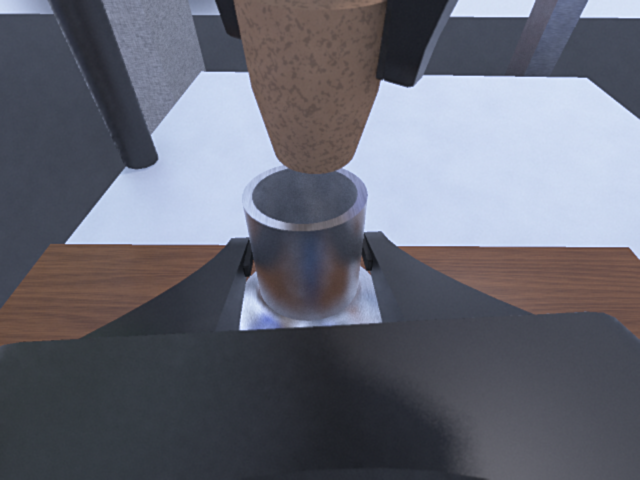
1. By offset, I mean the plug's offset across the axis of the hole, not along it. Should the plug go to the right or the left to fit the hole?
It should go to the left.
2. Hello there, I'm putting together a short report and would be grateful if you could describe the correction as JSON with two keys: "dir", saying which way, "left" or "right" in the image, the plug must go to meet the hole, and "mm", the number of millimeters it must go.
{"dir": "left", "mm": 4}
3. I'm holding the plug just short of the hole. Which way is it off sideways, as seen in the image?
Right.
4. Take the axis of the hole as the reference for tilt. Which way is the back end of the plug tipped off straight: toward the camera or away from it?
The back end is tipped toward the camera.
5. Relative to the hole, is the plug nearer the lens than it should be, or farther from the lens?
Farther
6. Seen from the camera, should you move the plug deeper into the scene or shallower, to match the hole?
Shallower
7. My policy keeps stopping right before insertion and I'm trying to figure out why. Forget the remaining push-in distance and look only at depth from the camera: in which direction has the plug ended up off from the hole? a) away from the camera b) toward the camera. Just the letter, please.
a
